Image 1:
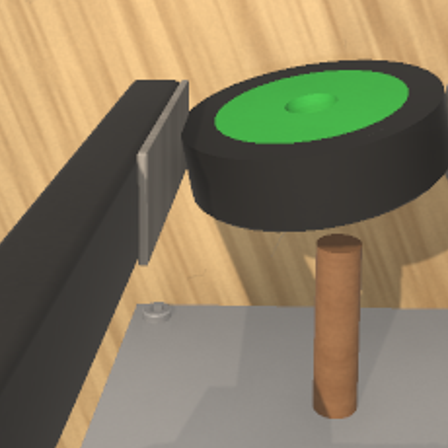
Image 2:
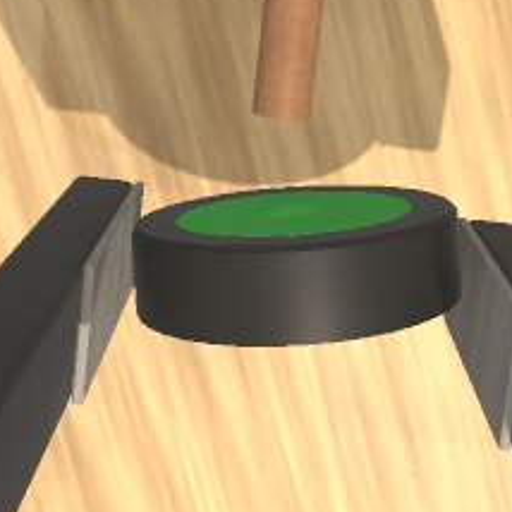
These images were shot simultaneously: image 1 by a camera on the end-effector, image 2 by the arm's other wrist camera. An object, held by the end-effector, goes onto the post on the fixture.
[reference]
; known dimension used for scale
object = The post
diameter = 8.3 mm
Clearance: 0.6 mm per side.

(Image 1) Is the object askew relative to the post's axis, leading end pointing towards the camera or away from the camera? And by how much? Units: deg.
5 degrees away
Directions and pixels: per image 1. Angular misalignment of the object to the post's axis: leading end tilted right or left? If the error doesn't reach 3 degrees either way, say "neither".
right
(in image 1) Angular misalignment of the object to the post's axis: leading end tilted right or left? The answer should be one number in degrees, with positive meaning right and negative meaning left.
10
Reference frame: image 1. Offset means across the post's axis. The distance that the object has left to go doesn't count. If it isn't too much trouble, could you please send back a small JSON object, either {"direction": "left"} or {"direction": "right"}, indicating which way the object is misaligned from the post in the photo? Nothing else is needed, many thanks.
{"direction": "left"}
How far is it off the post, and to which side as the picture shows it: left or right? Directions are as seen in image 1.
3.4 mm to the left
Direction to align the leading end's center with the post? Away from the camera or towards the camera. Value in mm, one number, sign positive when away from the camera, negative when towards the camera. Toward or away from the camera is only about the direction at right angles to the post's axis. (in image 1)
-0.4
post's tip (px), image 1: (339, 243)
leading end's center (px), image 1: (322, 168)
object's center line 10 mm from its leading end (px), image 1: (313, 116)
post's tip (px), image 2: (281, 114)
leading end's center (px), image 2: (293, 211)
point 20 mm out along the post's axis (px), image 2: (265, 251)
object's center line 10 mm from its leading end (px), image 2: (298, 279)
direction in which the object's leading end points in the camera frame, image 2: [-0.06, -1.00, -0.07]
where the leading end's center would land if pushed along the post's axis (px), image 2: (304, 116)
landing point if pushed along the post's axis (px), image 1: (320, 241)
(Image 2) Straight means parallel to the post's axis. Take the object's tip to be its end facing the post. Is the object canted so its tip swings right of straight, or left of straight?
Left
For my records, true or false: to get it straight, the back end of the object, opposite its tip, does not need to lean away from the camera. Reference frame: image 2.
False
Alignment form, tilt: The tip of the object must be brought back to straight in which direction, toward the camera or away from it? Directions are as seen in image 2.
The tip must be brought back 4° toward the camera.
